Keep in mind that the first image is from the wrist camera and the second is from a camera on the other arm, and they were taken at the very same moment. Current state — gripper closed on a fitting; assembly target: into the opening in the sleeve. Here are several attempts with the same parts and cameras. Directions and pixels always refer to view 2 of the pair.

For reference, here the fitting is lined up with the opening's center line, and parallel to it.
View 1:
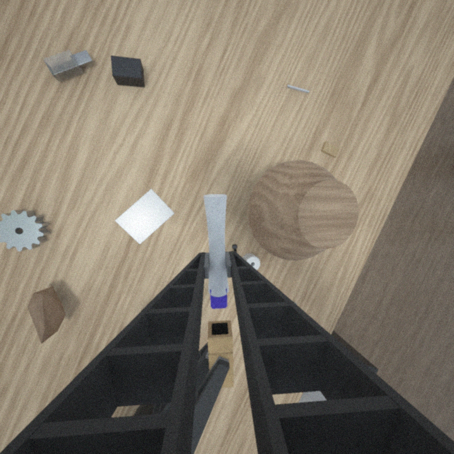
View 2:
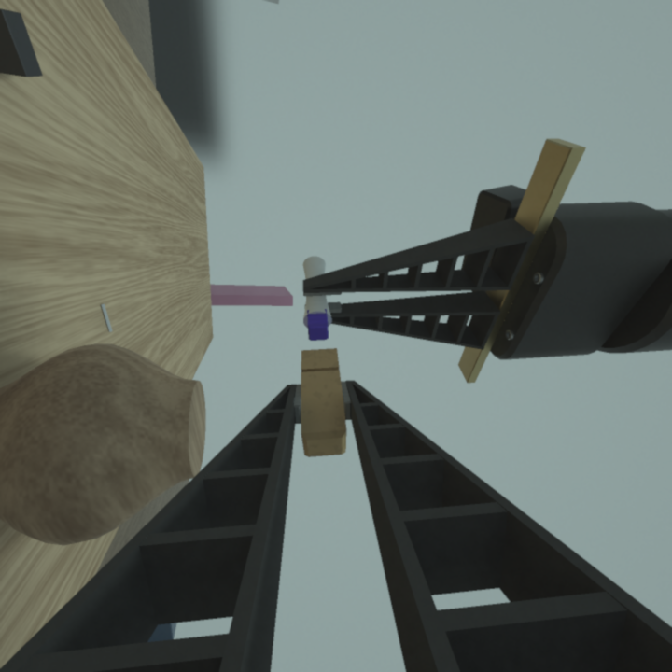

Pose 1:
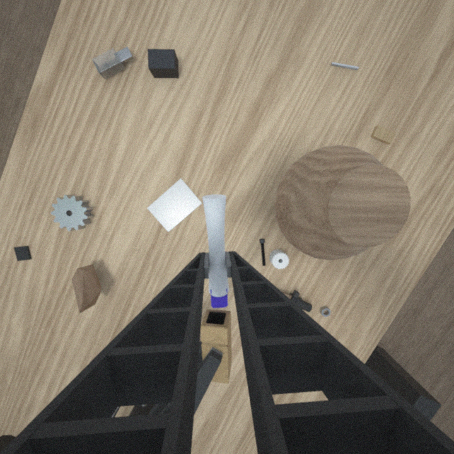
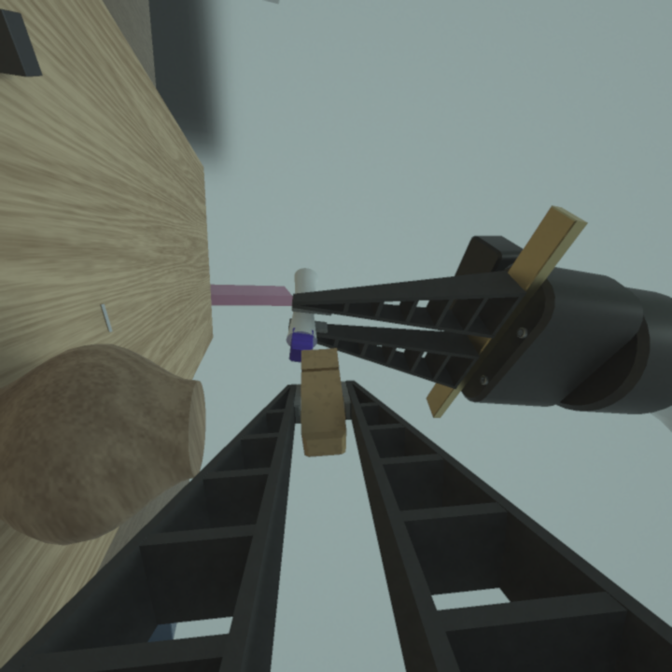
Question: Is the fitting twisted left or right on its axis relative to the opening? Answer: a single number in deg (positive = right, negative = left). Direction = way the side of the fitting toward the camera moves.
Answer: +12
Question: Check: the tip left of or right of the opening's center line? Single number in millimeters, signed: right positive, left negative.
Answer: -8

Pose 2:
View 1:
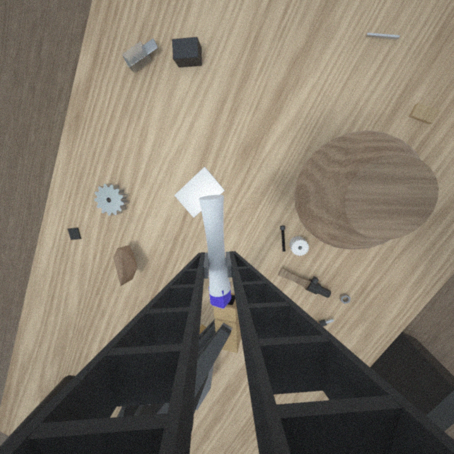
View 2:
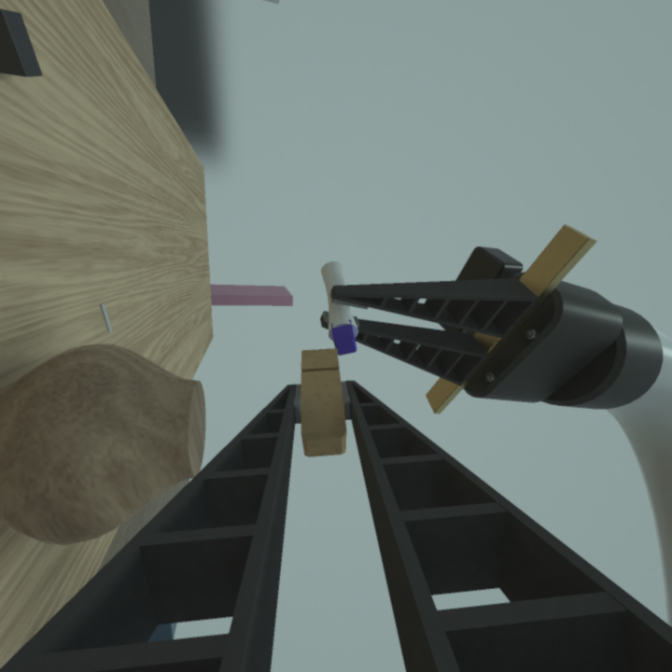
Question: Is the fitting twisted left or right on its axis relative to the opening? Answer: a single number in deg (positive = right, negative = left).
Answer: -11
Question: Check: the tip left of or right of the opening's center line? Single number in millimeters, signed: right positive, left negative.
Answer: +11

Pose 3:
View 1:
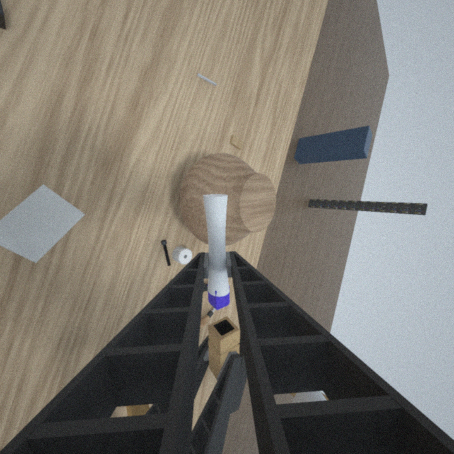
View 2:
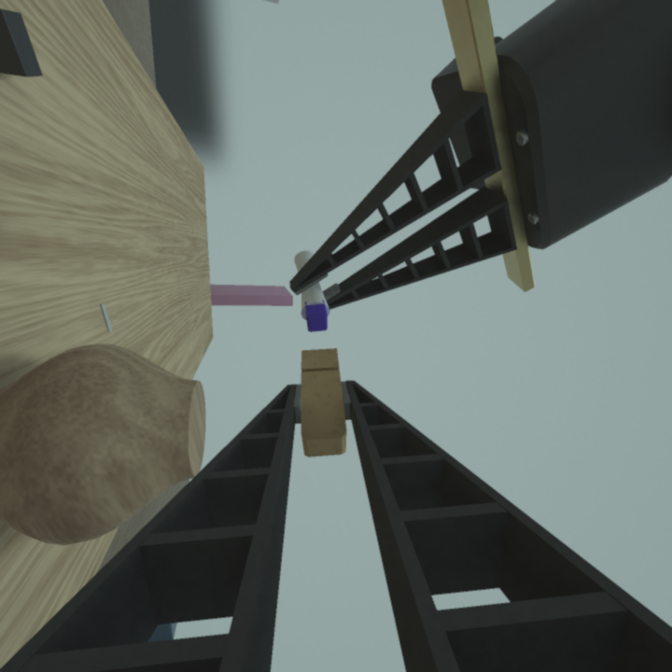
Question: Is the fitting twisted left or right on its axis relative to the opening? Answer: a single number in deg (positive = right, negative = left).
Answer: +1

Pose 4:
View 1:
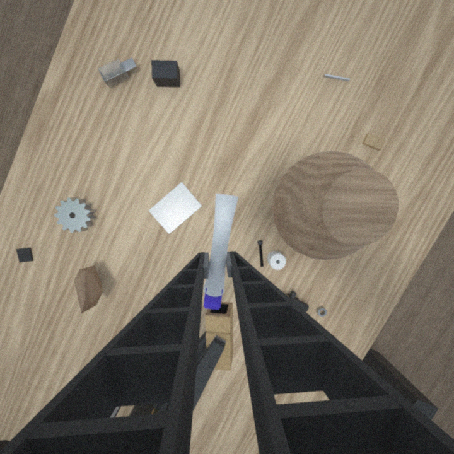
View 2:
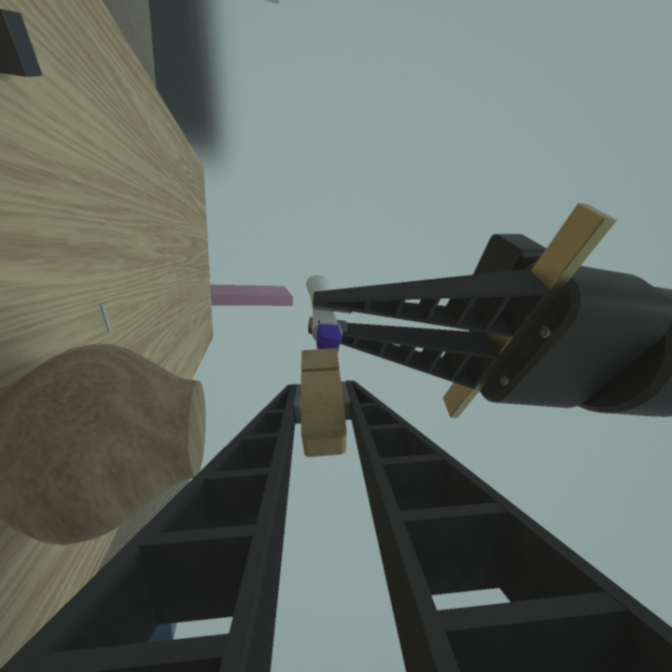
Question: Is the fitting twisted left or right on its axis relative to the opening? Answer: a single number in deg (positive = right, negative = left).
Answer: +11
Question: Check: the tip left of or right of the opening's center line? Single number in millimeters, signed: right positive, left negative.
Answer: +4

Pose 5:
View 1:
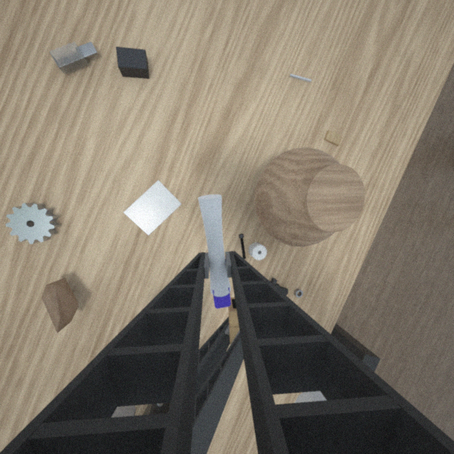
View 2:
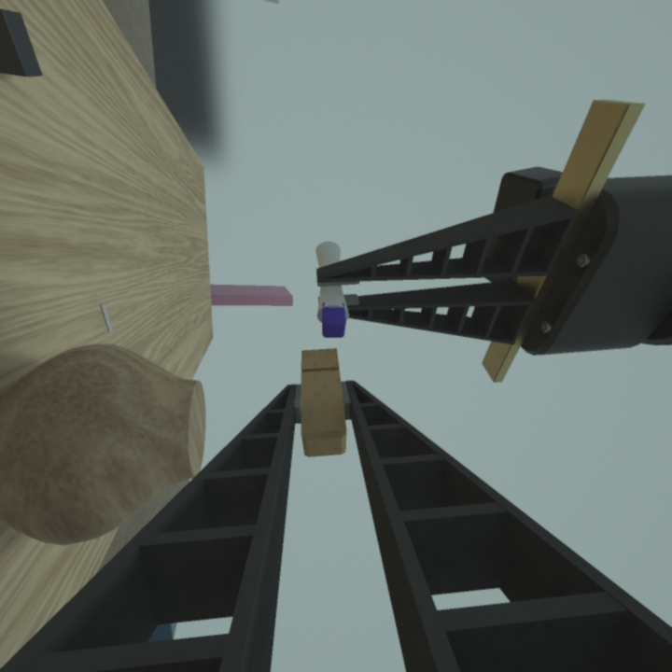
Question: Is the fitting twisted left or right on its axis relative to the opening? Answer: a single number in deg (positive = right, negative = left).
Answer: +4
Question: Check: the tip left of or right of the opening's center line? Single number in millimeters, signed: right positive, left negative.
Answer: +7
